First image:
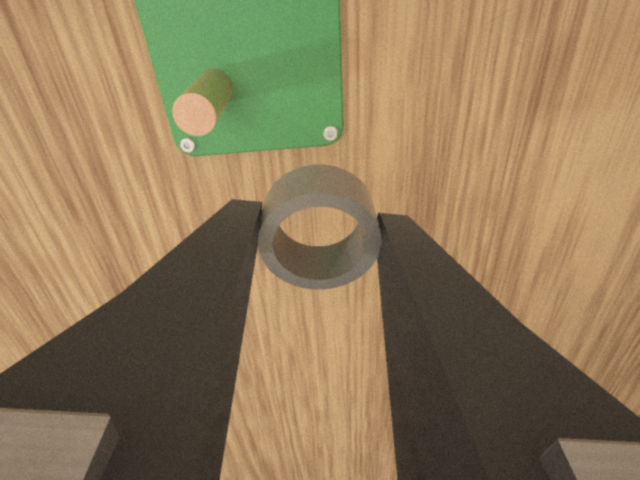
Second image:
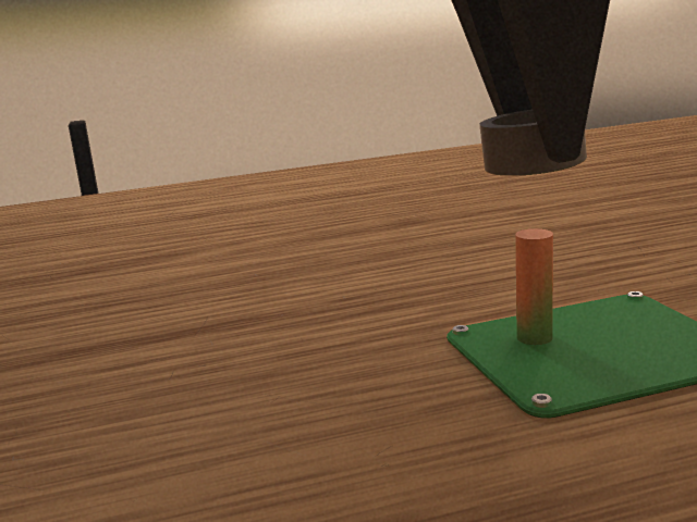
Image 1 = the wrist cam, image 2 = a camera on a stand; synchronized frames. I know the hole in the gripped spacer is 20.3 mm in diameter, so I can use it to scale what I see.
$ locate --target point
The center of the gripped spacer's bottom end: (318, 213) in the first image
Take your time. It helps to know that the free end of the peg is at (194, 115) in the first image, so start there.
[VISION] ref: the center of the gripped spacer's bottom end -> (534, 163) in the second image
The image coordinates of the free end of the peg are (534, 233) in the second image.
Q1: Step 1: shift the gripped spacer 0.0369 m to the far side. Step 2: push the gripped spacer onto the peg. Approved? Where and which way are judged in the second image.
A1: Not yet. Tilt the gripped spacer's tail end 5° right, pivoting on its leading end. Then make that move, and guide it straight on.
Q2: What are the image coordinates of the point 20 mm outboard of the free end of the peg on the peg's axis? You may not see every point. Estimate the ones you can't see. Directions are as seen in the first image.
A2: (176, 138)
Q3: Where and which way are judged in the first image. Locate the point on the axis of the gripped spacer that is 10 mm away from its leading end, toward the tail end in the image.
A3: (319, 239)
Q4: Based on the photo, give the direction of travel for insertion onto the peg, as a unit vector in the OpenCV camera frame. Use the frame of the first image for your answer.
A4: [-0.05, -0.55, 0.83]
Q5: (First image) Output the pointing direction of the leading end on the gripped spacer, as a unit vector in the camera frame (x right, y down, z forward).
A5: [-0.02, -0.62, 0.79]
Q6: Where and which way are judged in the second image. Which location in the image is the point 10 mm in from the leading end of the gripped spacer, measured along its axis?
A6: (531, 126)
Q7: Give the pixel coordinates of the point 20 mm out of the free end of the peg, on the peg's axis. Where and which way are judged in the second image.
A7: (533, 173)
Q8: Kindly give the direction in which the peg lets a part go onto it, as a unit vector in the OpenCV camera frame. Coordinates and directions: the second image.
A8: [0.08, 0.95, 0.31]
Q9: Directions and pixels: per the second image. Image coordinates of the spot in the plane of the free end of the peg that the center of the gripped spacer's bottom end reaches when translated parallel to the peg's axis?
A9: (535, 271)
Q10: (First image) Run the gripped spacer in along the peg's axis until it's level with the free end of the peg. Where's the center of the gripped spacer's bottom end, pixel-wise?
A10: (313, 164)
